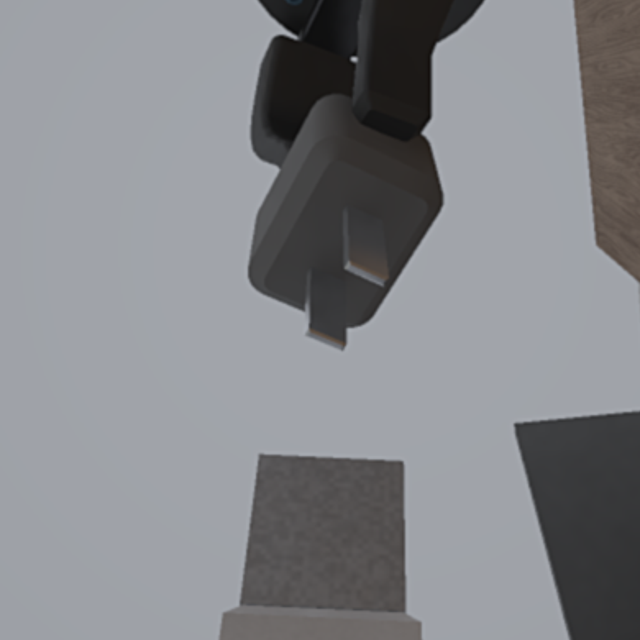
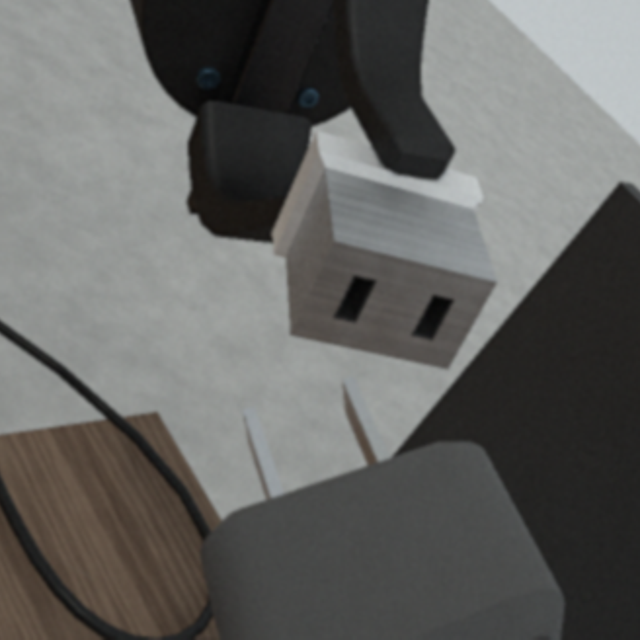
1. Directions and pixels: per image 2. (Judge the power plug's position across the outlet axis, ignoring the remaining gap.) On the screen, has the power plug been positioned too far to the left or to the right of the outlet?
It has been positioned too far to the left.
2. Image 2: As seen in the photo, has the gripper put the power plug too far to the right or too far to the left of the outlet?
It has put it too far to the left.
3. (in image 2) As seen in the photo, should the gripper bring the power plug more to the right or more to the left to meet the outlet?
It should bring it more to the right.
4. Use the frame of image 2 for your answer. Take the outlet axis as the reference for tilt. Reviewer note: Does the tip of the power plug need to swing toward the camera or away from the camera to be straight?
The tip needs to swing 4° away from the camera.
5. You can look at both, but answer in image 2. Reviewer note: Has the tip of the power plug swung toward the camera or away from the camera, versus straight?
The tip has swung 4° toward the camera.
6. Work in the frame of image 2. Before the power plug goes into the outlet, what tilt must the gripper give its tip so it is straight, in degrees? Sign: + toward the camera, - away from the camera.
-4°
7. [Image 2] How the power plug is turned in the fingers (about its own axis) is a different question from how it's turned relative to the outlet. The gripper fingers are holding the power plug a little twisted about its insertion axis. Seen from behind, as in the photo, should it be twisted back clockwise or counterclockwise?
Clockwise
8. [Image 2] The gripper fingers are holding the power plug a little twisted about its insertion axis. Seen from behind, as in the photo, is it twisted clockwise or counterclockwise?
Counterclockwise
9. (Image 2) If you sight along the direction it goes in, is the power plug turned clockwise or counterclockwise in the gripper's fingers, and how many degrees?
Counterclockwise, 3 degrees
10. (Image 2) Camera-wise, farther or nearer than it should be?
Nearer
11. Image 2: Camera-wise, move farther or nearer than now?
Farther
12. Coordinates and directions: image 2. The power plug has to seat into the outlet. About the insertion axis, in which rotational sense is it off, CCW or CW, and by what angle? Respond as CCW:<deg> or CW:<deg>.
CCW:25
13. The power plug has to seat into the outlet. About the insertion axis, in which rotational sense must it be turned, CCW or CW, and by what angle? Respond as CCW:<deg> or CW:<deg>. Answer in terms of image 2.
CW:25
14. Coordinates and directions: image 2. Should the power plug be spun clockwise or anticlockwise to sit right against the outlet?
clockwise
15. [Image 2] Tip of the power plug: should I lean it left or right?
Right.
